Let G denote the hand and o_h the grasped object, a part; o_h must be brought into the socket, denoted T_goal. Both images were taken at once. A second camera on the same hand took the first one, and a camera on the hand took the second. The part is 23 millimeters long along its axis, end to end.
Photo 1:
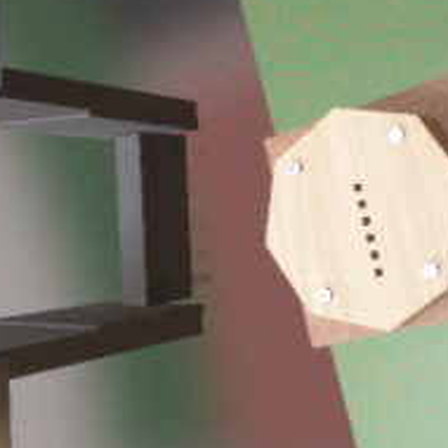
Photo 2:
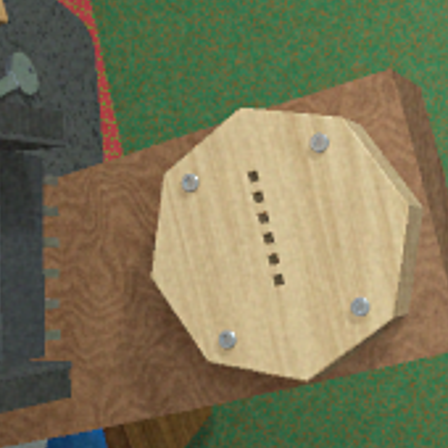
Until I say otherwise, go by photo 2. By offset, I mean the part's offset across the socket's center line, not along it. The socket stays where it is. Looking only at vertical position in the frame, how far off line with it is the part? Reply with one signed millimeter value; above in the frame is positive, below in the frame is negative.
-6 mm
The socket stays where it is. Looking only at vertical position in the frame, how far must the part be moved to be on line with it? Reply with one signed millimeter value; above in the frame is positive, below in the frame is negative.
+6 mm
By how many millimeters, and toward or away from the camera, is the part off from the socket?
4 mm away from the camera.
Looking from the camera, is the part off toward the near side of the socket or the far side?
Far side
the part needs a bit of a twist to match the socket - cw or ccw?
ccw
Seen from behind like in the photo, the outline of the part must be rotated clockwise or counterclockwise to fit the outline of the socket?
counterclockwise
